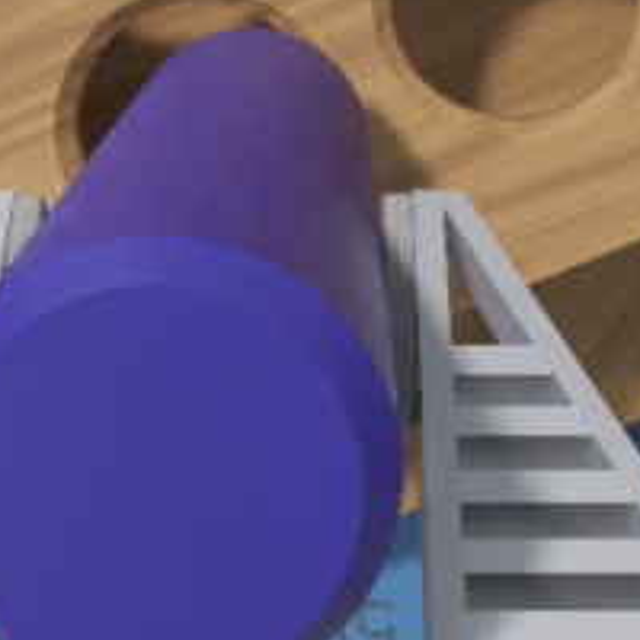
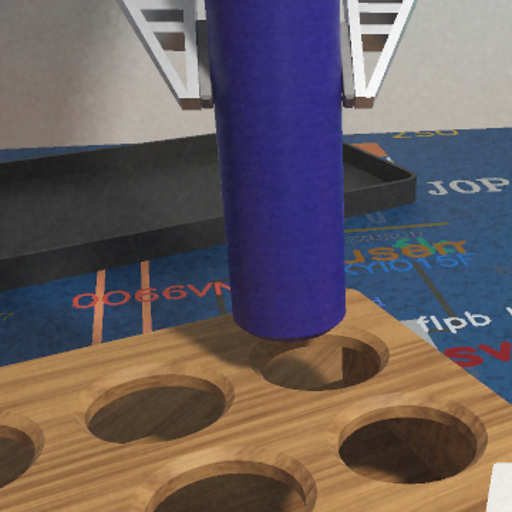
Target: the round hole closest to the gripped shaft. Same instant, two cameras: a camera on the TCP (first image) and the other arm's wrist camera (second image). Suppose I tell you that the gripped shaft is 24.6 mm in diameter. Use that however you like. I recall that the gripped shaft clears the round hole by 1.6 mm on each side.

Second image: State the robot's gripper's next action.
Move the gripped shaft 6.2 mm right. Then slide it straight in.
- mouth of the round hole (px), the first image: (198, 129)
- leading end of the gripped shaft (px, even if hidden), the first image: (251, 142)
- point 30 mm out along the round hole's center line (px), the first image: (170, 189)
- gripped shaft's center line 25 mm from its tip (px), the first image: (236, 196)
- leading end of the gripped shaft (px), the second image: (290, 320)
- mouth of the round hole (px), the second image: (320, 354)
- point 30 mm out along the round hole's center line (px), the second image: (315, 231)
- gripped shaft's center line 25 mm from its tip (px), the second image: (284, 213)
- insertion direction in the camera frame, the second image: [-0.04, 0.88, 0.47]
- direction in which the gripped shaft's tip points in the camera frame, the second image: [-0.04, 0.88, 0.47]
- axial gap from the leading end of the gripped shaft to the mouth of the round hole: 9.5 mm
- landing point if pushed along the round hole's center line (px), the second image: (292, 357)
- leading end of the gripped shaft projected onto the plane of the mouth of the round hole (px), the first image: (255, 125)
